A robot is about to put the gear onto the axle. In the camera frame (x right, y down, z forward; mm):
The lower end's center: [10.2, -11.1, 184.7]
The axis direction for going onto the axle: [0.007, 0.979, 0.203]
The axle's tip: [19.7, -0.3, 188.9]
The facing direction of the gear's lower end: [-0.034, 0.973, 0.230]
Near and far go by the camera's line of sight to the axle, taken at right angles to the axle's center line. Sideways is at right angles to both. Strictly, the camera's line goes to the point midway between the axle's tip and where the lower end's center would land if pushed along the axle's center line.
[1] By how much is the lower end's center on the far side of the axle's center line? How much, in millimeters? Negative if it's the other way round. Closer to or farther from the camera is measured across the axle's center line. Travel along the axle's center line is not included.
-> -3
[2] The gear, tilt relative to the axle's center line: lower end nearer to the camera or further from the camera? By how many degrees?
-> 1° further
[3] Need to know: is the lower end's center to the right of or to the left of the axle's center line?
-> Left
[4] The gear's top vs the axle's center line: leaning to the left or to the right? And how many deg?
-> 3° right
